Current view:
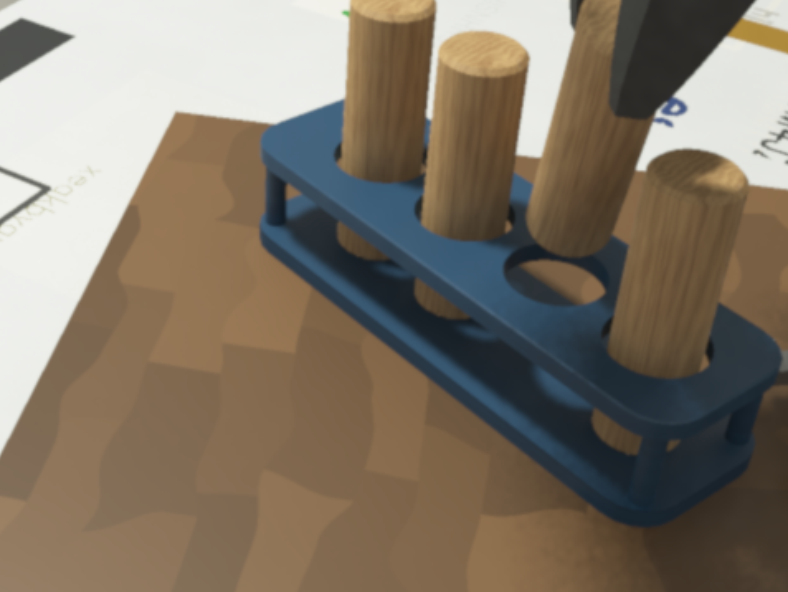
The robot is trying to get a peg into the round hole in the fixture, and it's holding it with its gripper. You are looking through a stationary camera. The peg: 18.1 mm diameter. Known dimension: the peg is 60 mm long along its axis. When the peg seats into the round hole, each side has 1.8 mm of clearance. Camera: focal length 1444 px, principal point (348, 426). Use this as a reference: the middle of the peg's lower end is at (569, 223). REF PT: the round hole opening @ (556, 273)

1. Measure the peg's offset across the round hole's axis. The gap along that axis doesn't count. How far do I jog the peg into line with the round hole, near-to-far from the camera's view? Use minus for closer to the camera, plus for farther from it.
-11.1 mm
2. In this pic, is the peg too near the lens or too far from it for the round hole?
Too far
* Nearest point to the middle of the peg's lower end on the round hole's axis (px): (559, 252)
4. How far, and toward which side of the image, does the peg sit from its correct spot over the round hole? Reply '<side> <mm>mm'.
right 0.8mm
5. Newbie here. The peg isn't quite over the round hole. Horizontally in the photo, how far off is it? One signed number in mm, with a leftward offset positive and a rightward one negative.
-0.8 mm
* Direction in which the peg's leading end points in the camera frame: [-0.04, 0.45, 0.89]
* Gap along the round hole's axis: 5.3 mm
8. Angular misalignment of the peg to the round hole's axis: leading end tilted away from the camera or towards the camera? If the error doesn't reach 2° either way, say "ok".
Away
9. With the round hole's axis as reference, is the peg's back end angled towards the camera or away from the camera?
Towards
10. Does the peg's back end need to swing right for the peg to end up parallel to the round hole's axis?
No
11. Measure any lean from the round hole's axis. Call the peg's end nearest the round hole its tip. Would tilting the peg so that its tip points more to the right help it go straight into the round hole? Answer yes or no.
yes
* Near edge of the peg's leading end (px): (562, 254)
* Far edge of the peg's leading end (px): (575, 192)
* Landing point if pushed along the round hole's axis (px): (565, 244)
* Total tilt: 22°
